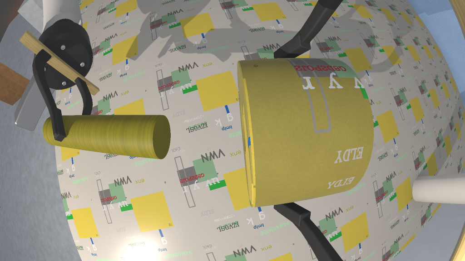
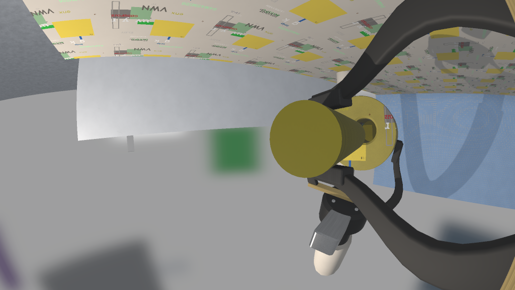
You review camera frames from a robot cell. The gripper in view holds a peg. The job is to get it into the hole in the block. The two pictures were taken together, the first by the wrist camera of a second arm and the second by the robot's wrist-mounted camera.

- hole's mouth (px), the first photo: (243, 127)
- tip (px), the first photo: (162, 137)
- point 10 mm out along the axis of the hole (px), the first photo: (225, 129)
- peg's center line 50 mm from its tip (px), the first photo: (100, 133)
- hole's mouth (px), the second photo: (364, 130)
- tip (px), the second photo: (350, 135)
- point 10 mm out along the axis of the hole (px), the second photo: (362, 130)
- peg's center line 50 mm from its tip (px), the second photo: (340, 136)
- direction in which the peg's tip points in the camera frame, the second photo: [0.56, -0.05, 0.83]
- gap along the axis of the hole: 46.5 mm
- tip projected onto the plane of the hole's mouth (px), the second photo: (361, 135)
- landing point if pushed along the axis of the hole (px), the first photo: (243, 129)
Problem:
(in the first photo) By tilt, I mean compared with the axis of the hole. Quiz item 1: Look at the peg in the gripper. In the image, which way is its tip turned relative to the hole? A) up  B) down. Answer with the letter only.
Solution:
B
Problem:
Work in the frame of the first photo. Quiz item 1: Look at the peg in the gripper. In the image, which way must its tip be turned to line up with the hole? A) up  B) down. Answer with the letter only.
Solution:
A
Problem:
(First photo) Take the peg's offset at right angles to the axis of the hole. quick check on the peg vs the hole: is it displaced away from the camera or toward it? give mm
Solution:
toward the camera, 5.7 mm
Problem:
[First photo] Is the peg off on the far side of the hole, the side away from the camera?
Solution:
No
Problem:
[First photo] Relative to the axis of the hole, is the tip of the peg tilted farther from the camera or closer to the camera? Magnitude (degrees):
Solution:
closer, 1°
